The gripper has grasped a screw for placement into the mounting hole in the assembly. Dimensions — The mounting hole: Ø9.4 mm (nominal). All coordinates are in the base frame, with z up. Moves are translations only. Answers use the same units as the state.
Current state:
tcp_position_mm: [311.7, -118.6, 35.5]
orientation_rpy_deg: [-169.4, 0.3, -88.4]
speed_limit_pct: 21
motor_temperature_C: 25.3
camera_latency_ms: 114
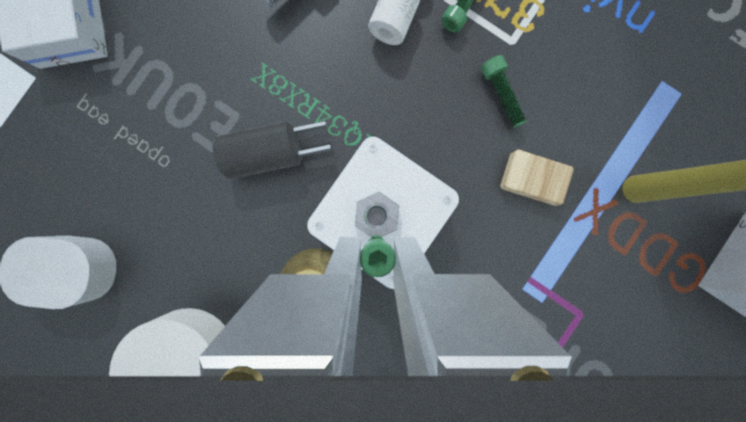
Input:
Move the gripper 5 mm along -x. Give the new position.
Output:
[306.7, -118.6, 35.5]
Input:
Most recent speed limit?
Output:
21%
